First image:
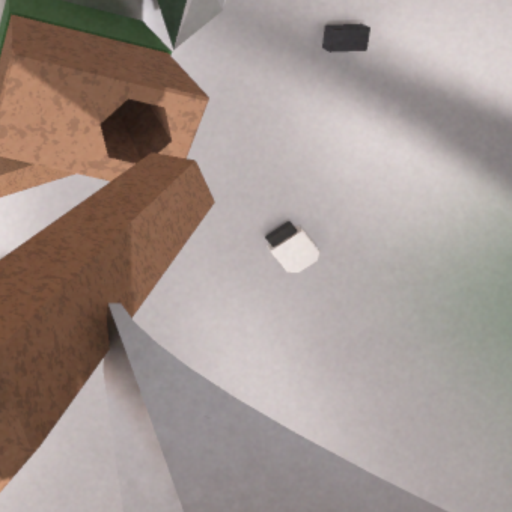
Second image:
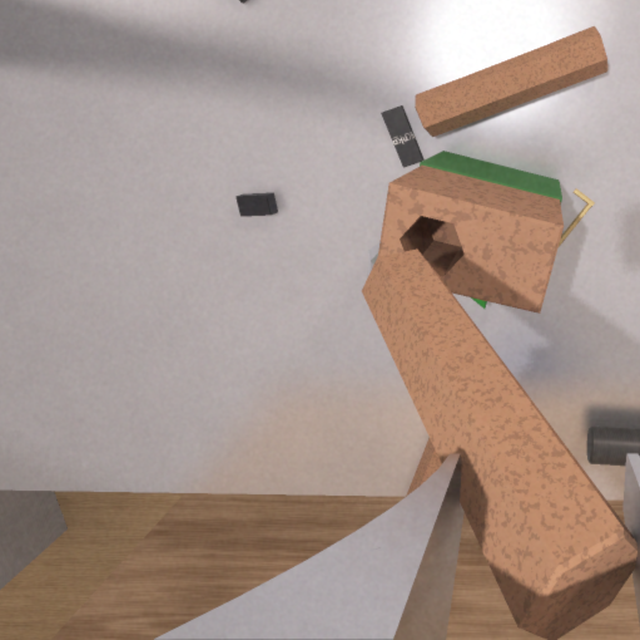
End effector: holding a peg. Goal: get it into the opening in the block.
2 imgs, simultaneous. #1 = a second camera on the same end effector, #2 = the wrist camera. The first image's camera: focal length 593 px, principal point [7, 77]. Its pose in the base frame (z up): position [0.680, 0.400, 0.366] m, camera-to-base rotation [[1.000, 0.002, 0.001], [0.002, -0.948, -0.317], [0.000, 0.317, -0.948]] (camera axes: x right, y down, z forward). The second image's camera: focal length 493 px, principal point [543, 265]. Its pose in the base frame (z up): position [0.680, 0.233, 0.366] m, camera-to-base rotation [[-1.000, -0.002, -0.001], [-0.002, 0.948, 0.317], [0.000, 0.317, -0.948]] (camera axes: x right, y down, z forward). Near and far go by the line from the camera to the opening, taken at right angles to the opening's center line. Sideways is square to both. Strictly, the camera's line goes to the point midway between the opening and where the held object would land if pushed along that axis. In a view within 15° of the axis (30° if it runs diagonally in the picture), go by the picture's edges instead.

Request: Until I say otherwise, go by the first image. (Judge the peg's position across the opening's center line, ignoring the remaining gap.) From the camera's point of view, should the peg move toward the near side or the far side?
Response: Toward the near side.
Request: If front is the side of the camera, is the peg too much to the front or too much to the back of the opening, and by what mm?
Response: Too much to the back, 1.3 mm.
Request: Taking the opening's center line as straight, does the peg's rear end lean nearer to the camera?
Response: yes
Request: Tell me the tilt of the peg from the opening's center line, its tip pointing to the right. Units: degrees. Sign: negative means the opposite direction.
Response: +21
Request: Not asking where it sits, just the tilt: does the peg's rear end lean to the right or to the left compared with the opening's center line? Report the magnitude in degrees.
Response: left, 21°
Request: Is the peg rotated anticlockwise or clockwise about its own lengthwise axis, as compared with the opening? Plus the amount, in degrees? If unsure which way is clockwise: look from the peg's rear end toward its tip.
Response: anticlockwise, 14°
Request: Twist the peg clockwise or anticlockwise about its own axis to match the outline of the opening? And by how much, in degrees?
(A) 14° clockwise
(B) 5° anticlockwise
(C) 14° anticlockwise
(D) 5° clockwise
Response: A
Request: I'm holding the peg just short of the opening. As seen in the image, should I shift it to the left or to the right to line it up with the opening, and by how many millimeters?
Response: To the left, 1.4 mm
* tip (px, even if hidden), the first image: [170, 192]
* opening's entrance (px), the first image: [136, 132]
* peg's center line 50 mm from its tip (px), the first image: [121, 240]
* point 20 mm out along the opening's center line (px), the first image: [146, 153]
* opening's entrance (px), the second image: [432, 246]
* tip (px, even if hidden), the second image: [400, 281]
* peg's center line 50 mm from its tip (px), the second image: [445, 355]
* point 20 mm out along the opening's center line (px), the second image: [422, 259]
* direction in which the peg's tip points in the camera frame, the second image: [-0.50, -0.44, 0.75]
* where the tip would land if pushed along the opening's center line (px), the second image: [428, 245]
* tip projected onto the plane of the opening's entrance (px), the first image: [140, 133]
